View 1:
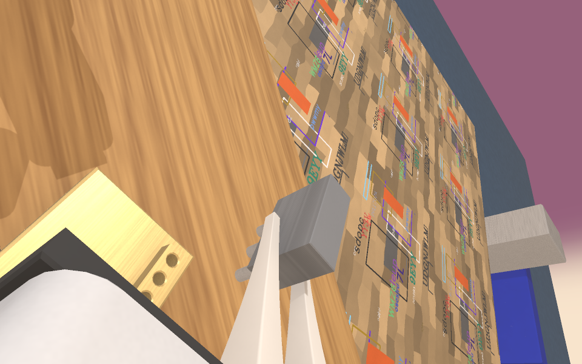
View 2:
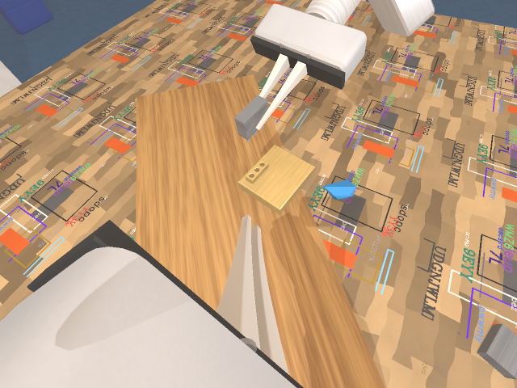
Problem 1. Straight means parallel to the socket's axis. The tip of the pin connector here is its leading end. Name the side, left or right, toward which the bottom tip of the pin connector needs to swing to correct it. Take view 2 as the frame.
left

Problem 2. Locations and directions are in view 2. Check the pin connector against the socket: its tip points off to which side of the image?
Right

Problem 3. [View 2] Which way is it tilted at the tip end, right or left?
right

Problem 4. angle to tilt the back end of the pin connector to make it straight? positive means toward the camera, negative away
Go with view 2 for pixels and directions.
-5.9°
